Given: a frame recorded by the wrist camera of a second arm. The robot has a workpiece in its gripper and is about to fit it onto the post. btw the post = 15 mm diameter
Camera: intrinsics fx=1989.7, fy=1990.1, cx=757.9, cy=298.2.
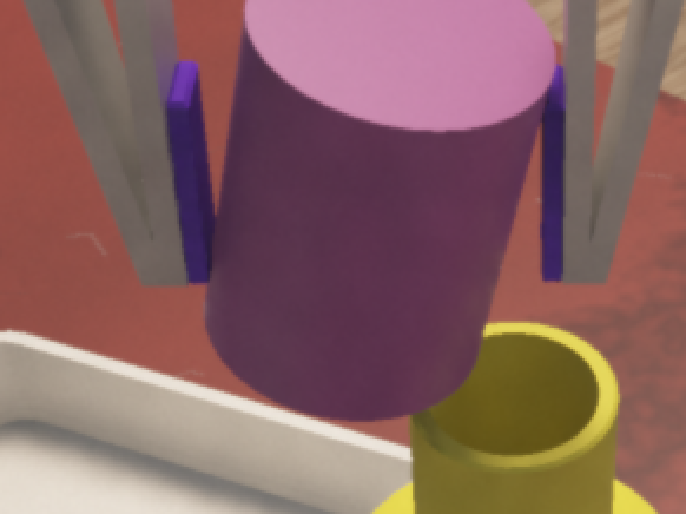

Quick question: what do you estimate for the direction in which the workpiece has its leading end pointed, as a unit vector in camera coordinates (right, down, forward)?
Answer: [-0.28, 0.72, 0.64]
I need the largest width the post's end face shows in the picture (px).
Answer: 210
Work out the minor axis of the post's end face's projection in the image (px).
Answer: 150
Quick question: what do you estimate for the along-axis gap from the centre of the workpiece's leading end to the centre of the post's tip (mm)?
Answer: 4.7
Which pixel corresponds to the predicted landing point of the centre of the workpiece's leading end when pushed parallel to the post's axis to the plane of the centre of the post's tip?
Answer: (348, 370)
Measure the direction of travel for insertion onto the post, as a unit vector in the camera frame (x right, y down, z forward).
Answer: [-0.08, 0.73, 0.68]
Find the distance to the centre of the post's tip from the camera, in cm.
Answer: 14.4 cm
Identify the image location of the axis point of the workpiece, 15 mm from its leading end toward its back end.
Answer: (377, 160)
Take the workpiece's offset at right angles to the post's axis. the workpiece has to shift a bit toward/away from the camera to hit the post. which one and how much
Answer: toward, 2.9 mm
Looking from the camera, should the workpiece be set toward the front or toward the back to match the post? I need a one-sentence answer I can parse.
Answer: It should be set toward the front.
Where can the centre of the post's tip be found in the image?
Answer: (513, 392)
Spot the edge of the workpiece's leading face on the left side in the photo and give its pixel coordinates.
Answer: (203, 310)
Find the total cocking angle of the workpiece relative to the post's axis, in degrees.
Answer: 11
